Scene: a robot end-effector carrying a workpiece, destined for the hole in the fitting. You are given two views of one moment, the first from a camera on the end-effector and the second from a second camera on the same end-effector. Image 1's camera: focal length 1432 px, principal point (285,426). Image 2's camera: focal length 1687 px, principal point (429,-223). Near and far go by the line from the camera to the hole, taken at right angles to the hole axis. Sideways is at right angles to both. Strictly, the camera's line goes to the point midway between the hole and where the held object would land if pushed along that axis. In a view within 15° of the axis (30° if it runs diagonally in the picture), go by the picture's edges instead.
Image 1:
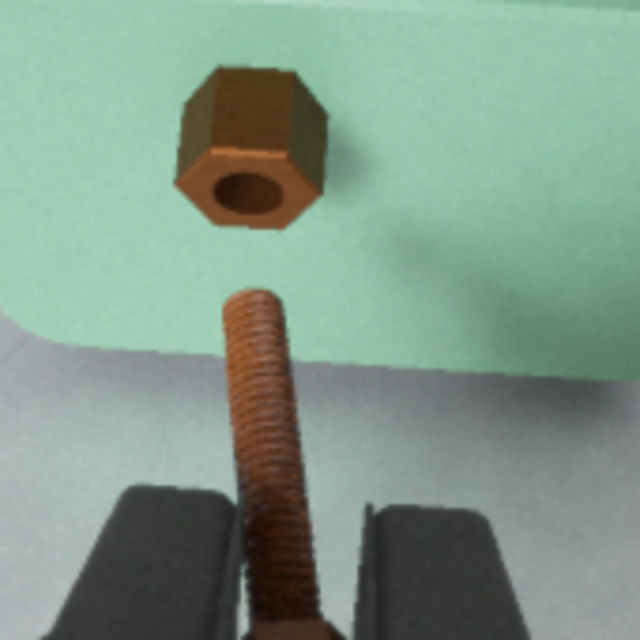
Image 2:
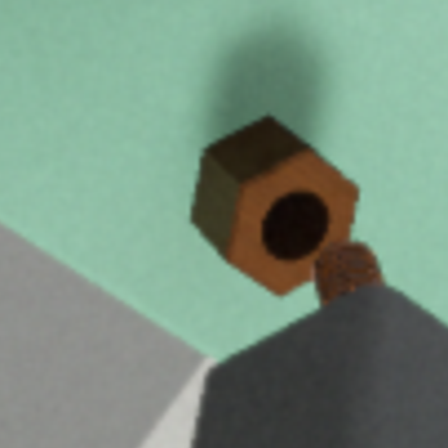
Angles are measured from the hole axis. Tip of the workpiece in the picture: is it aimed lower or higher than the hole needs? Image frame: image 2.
higher
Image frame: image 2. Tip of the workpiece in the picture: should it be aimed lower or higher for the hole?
lower
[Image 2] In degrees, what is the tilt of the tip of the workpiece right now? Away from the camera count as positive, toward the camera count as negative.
+7°
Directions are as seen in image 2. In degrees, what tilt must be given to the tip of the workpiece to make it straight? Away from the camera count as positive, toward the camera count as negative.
-7°
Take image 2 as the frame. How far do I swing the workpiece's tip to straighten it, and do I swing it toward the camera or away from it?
7°, toward the camera
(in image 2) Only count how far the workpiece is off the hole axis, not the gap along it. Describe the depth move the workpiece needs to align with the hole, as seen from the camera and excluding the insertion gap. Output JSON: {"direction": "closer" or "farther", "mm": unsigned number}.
{"direction": "farther", "mm": 1.4}
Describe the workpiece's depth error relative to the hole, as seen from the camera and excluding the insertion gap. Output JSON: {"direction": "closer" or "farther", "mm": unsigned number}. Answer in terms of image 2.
{"direction": "closer", "mm": 1.4}
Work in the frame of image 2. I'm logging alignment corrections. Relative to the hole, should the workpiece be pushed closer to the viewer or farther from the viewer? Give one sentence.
It should be pushed farther from the viewer.
